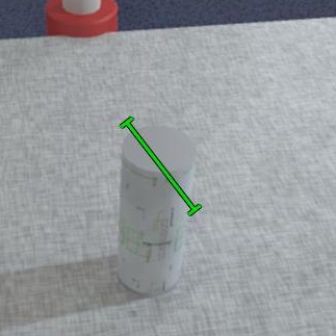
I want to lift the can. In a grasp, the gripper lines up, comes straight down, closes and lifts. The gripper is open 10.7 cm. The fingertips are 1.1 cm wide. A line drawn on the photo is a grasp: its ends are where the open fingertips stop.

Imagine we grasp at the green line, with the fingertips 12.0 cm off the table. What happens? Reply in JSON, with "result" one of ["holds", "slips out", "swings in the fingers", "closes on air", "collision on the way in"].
{"result": "holds"}
